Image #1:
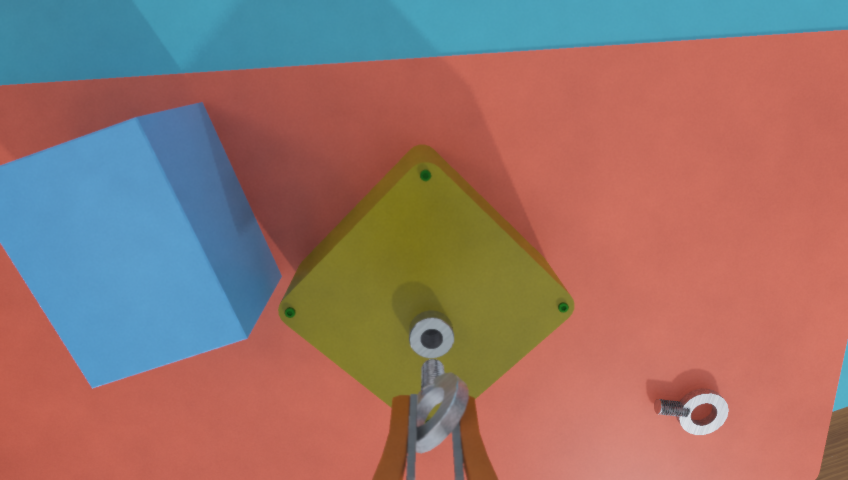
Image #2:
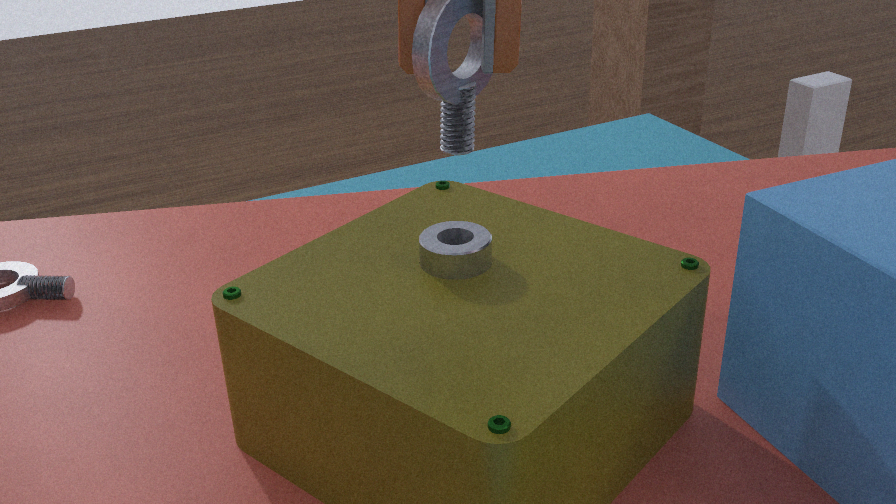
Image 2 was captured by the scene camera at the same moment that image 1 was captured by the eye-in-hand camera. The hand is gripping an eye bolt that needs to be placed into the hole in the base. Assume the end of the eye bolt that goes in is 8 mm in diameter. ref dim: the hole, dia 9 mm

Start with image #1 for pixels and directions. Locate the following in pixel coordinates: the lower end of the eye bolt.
(432, 368)

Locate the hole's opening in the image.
(431, 339)

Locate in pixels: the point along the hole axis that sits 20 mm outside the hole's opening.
(434, 366)

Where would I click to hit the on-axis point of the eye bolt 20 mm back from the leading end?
(433, 402)

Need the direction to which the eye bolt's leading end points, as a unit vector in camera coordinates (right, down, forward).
[0.00, -0.32, 0.95]

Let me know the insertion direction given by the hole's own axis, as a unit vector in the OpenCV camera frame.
[-0.04, -0.32, 0.95]

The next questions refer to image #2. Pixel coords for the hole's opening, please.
(455, 236)

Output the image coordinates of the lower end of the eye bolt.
(457, 149)

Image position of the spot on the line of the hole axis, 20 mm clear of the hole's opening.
(453, 159)

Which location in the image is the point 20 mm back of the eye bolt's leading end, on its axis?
(458, 63)

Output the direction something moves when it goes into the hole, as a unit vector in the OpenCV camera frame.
[0.02, 0.88, 0.47]

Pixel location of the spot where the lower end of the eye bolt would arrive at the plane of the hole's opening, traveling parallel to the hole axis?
(459, 238)

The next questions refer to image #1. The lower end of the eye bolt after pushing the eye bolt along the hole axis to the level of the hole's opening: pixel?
(429, 335)

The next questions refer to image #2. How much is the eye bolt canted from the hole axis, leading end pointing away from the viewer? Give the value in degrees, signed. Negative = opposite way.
0

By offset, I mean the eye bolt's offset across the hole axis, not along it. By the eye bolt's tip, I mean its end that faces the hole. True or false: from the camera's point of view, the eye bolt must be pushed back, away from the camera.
True

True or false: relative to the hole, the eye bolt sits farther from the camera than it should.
False

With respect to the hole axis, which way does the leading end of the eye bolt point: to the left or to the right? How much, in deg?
2° left

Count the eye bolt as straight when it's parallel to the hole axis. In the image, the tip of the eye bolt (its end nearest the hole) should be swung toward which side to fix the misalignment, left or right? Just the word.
right

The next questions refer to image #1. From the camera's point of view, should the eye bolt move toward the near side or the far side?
Toward the far side.

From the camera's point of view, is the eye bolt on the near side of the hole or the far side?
The near side.
